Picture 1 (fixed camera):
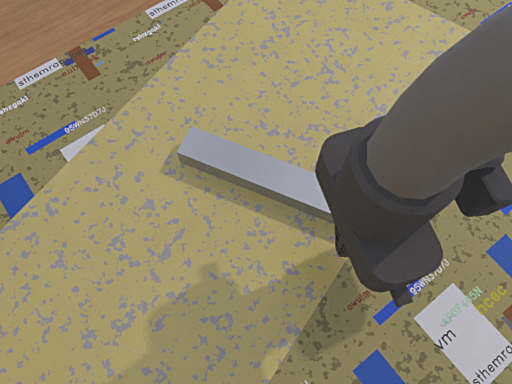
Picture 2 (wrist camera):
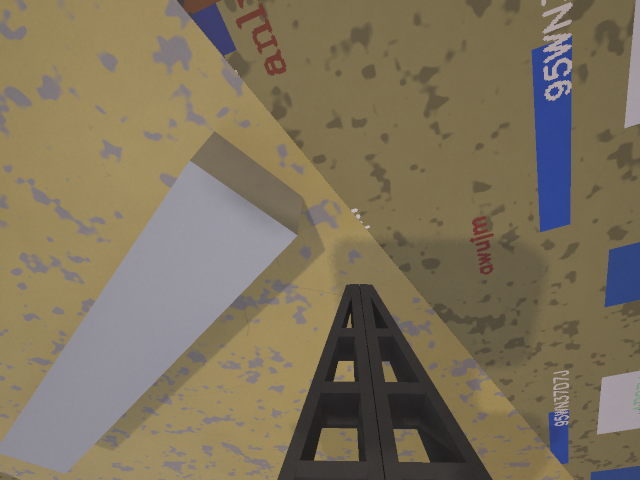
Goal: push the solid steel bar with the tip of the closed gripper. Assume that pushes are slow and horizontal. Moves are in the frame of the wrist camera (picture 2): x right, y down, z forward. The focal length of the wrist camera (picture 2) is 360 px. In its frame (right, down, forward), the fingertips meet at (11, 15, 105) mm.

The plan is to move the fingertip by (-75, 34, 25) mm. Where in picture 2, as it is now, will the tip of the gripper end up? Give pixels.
(142, 374)

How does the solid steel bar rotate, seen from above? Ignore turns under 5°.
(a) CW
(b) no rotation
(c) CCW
b

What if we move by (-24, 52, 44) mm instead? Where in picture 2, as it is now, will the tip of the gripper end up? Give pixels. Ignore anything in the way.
(290, 402)

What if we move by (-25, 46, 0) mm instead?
(273, 448)

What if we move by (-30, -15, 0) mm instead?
(255, 239)

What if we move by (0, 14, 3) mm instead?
(357, 336)

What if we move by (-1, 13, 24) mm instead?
(348, 317)
